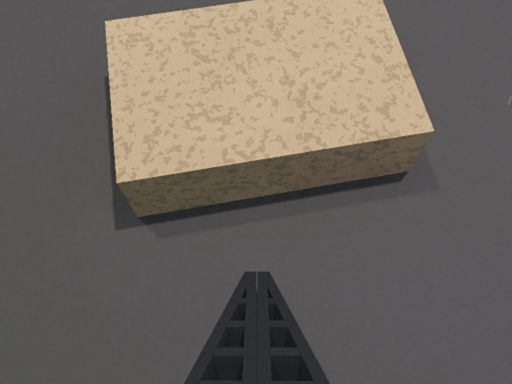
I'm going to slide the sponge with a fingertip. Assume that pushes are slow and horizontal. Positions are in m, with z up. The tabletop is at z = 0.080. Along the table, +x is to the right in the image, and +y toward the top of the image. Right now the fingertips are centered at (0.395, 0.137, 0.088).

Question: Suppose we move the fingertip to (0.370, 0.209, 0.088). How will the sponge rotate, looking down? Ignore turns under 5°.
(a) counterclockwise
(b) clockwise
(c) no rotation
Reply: b

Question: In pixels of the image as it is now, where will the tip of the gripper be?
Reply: (188, 86)

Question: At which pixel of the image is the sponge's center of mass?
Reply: (259, 97)

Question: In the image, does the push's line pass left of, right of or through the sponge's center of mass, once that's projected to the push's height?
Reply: Left of it
